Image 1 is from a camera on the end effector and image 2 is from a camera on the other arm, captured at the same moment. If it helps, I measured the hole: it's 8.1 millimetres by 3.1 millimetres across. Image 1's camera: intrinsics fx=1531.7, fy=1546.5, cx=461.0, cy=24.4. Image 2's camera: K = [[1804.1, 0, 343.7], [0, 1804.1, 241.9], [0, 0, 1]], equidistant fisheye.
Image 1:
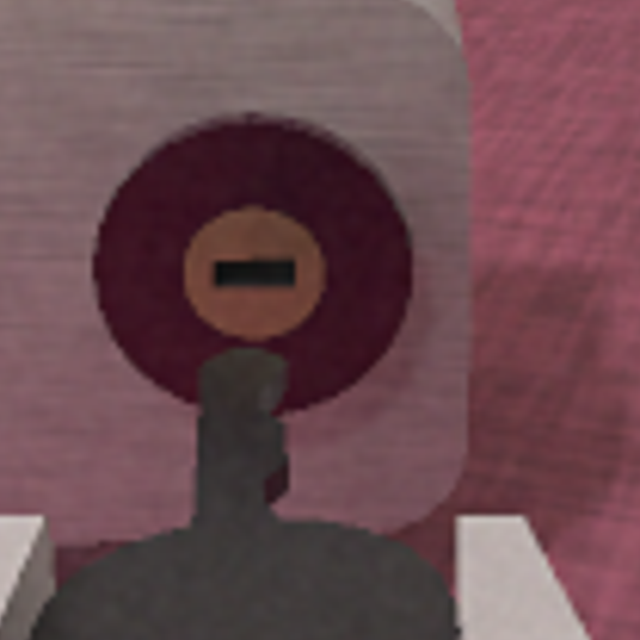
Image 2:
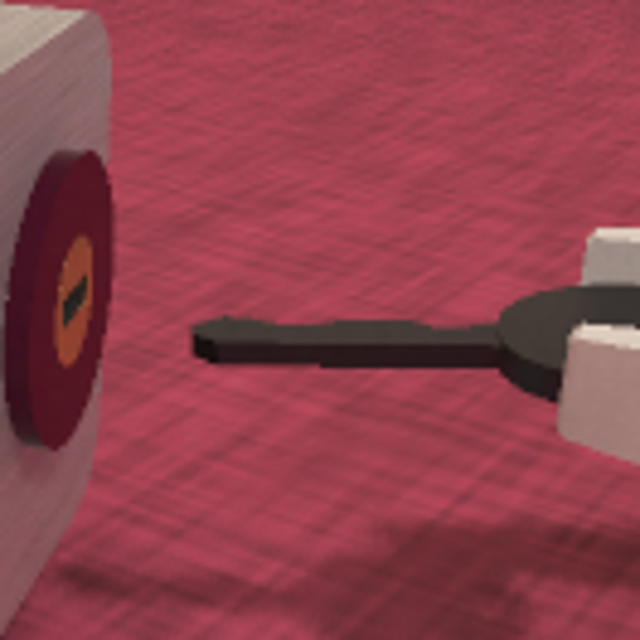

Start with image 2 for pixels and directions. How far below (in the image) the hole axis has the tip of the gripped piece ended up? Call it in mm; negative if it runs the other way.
2.4

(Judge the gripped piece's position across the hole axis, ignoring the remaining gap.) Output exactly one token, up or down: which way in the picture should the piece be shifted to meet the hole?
up

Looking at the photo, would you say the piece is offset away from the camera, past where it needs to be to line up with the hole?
Yes

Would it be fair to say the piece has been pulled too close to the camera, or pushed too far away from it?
pushed

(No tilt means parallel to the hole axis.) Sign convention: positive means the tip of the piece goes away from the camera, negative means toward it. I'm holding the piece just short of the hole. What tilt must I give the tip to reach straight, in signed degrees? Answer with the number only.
2.6

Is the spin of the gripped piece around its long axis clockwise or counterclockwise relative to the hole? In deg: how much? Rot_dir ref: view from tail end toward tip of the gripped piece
0.3° clockwise

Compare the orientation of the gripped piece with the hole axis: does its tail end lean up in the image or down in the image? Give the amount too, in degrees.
6.5° up

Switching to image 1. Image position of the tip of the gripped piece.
[245, 362]

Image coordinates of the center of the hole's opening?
[254, 274]

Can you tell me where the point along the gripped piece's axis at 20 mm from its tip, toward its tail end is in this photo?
[246, 469]

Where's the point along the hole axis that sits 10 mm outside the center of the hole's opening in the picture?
[245, 322]

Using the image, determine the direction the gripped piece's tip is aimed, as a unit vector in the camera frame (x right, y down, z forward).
[-0.14, -0.19, 0.97]

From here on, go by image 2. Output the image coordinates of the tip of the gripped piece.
[192, 339]

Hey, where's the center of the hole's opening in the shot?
[74, 300]

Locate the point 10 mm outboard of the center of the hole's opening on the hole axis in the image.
[169, 313]

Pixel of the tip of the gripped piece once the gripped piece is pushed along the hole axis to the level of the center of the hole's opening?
[74, 324]

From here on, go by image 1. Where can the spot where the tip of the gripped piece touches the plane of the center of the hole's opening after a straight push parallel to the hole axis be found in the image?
[255, 298]

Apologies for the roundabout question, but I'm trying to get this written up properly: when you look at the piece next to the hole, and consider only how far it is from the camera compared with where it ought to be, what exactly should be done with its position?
Move it closer to the camera
